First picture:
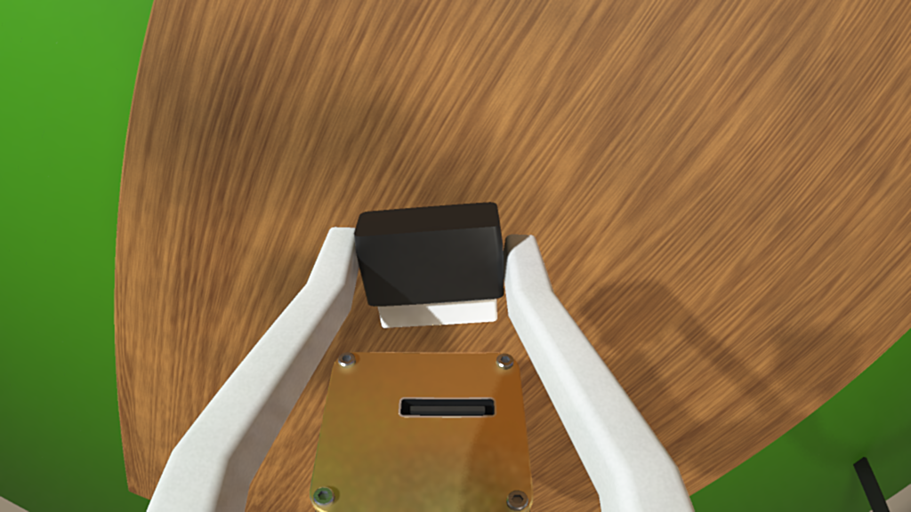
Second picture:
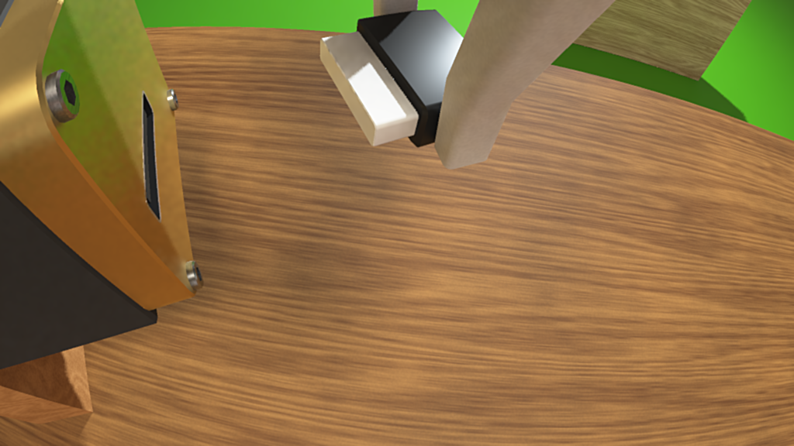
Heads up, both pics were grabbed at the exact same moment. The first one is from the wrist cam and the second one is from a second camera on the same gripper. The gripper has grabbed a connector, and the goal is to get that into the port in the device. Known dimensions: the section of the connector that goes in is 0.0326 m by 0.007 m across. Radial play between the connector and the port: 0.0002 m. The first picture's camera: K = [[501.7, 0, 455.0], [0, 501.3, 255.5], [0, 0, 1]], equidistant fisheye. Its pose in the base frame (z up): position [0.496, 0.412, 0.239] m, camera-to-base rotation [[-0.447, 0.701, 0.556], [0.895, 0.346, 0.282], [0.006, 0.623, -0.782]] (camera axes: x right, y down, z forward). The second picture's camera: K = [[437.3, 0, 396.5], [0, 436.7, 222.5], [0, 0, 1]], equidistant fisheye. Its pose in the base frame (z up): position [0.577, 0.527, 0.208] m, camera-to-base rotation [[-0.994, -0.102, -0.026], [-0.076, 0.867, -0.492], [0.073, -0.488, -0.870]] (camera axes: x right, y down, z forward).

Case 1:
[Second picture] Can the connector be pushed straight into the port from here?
No. Tilt the connector's back end 6.2° closer to the camera, pivoting on its leading end. Move the connector 1 mm down in the image and 2 mm closer to the camera. Then slide it straight in.
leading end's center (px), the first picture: x=439, y=317
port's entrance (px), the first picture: x=447, y=407
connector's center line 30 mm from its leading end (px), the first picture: x=427, y=227
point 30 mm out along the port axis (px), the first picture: x=447, y=352
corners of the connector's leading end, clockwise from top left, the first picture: x=384, y=312, x=495, y=305, x=497, y=321, x=381, y=328
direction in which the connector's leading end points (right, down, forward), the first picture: [0.08, 0.82, 0.57]
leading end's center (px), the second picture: x=344, y=88
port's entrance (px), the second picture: x=149, y=151
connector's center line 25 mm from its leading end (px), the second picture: x=438, y=67
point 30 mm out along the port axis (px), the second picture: x=278, y=111
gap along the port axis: 46 mm
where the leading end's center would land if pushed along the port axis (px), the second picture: x=149, y=144
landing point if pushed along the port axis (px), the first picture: x=441, y=407
